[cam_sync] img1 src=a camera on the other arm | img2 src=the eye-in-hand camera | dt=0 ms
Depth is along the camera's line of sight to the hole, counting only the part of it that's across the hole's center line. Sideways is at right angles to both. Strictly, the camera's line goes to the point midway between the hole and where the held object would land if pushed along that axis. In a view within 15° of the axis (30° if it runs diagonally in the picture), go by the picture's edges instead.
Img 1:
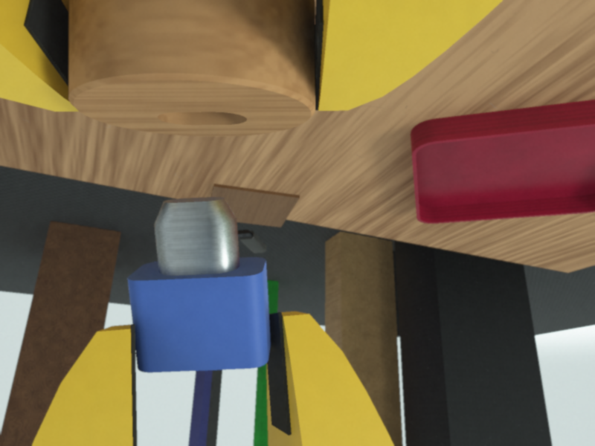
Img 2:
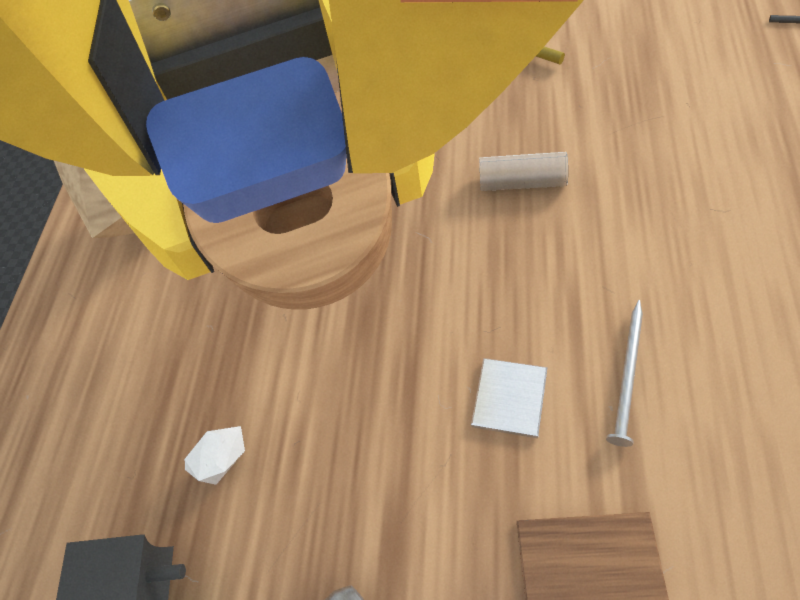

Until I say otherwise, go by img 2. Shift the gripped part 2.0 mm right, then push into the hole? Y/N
No. Swing the gripped part's rear end 11° farther from the camera, pivoting on its tip. Then make that move, and push it straight in.
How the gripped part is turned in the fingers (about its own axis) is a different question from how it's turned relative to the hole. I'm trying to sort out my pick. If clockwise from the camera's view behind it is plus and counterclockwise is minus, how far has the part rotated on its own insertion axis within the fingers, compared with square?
-19°
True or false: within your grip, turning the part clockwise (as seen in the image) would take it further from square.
False
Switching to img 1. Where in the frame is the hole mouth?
(202, 118)
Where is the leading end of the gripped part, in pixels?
(194, 199)
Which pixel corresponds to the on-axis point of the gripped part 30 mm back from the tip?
(204, 322)
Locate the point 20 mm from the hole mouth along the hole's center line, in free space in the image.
(202, 204)
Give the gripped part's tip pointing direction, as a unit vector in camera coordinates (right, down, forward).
[-0.05, -0.98, -0.17]
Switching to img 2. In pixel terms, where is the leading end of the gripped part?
(270, 178)
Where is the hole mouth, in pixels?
(292, 203)
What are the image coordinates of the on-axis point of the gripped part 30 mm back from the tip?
(254, 142)
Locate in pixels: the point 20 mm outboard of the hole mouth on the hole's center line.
(277, 173)
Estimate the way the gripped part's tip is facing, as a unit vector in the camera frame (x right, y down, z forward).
[-0.10, 0.03, 0.99]
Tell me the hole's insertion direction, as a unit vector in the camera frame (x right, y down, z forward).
[0.00, 0.19, 0.98]
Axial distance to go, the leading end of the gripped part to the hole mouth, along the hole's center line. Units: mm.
18.8 mm
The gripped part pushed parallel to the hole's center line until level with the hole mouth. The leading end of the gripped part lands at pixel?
(285, 206)
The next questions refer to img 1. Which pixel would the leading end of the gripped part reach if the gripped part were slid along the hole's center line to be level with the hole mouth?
(194, 118)
